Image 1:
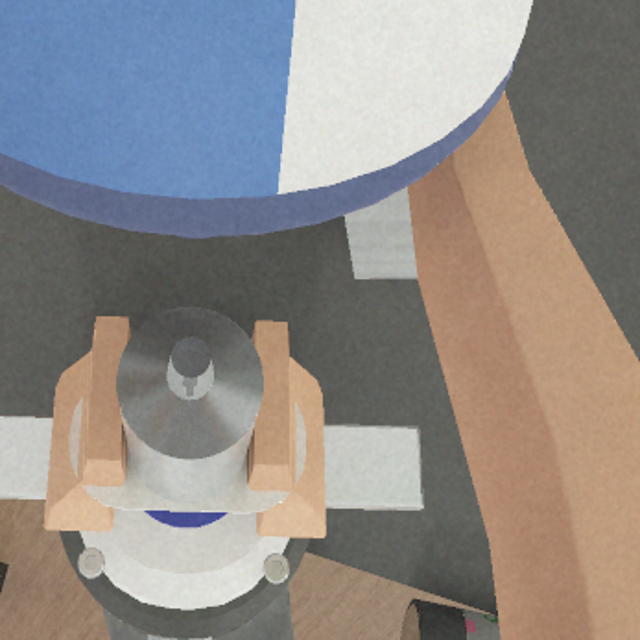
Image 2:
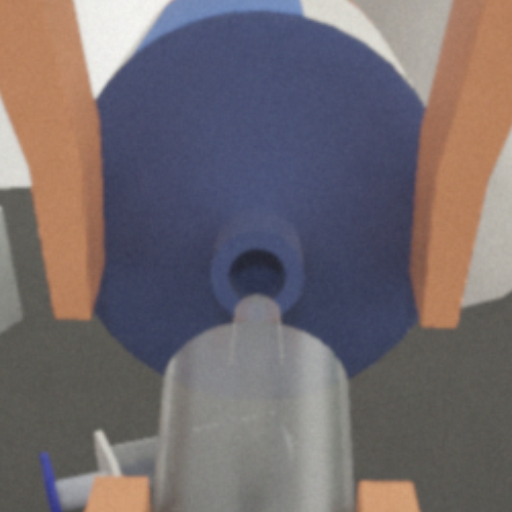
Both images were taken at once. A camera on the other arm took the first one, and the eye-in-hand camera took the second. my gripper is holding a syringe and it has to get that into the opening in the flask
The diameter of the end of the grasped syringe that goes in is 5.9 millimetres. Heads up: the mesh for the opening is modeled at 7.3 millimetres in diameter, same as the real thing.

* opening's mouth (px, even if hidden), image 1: [195, 195]
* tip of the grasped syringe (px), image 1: [191, 357]
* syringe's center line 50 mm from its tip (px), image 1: [188, 432]
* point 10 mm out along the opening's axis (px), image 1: [193, 255]
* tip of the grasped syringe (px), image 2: [257, 312]
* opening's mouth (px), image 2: [257, 276]
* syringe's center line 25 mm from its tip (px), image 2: [253, 481]
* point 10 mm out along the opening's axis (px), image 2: [256, 300]
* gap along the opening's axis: 24.4 mm
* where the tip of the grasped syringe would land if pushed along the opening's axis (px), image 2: [258, 251]
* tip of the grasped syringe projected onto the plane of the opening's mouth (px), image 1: [195, 219]
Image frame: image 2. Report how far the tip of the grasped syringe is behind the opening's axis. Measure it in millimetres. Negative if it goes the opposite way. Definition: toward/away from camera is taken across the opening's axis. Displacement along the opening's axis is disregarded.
-3.3
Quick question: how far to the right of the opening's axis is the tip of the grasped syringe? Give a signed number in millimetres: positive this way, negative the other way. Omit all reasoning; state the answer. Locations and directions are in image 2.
0.1
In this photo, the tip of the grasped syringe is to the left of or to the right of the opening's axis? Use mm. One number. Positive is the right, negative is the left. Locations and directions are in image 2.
0.1
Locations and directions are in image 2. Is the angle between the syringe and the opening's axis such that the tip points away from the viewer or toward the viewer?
toward
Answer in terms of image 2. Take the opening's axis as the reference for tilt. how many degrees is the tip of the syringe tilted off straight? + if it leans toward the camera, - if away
+21°
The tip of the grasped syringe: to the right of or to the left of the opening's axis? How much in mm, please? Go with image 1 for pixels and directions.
right, 0.1 mm
